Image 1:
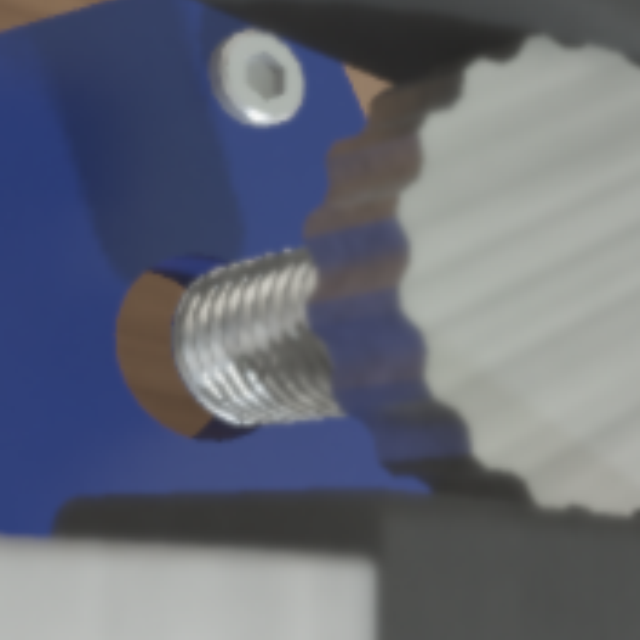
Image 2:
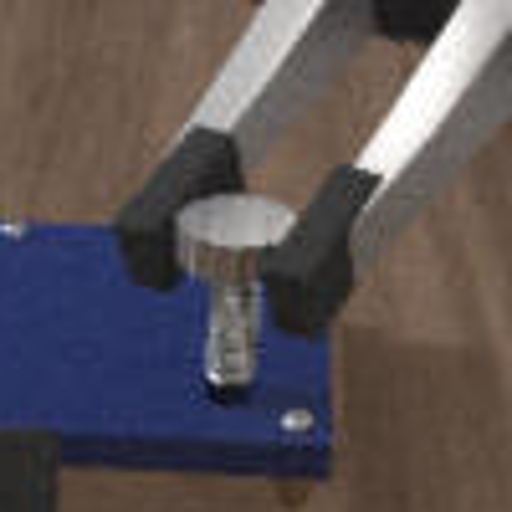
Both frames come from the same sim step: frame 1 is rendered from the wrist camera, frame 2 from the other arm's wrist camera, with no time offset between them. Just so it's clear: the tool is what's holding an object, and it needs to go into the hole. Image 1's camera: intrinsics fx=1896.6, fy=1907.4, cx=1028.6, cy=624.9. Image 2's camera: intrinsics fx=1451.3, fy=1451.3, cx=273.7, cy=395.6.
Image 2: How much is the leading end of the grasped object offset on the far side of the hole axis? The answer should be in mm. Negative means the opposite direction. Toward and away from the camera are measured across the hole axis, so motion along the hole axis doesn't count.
+0.1
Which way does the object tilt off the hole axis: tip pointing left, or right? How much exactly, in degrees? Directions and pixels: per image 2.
0°
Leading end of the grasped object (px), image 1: (244,346)
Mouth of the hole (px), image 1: (208,348)
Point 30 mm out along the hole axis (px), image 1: (588,280)
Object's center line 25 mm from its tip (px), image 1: (565,290)
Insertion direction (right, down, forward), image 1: [-0.78, 0.00, 0.62]
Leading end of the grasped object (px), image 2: (231,374)
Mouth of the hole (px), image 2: (231,392)
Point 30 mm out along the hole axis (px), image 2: (238,228)
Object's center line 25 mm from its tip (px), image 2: (237,236)
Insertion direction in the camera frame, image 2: [-0.05, 0.85, 0.53]
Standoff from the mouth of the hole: 3.6 mm
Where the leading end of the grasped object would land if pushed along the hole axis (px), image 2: (230,392)
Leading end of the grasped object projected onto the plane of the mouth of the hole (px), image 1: (207,352)
